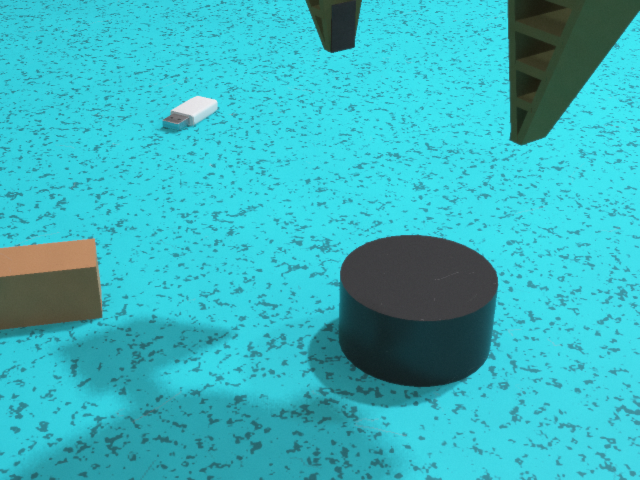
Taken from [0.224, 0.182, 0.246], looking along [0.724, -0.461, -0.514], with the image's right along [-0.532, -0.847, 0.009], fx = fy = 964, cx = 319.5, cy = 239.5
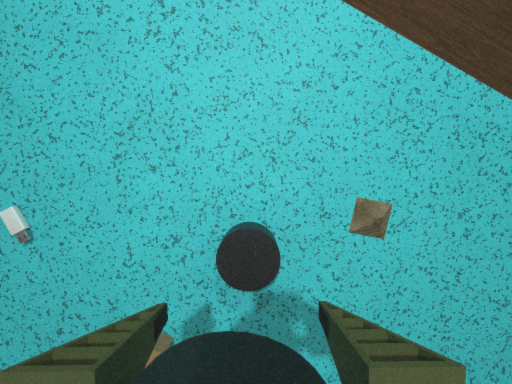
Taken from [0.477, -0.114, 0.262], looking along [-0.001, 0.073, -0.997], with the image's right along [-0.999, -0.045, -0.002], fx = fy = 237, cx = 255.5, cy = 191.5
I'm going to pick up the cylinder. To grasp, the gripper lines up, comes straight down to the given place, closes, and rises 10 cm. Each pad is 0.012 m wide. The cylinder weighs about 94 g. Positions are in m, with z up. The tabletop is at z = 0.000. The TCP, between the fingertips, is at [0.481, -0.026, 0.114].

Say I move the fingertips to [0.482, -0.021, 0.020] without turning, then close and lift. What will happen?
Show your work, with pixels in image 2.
Open fingertips: [199, 264] and [293, 263]
Their height above the table: 0.020 m
Way in: clear.
The fingers overlap it by 0.012 m from their tips.
Width at the pads: 0.063 m
Once gripped, the pads press on it about 5° from head-on.
Weight: about 94 g
Center of mass: [248, 254], 0.008 m horizontally from the middle of where it's gripped
The pads can hold that.
Answer: It's held firmly, and lifts cleanly.

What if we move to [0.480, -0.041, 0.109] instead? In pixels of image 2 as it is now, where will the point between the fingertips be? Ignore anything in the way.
[246, 284]
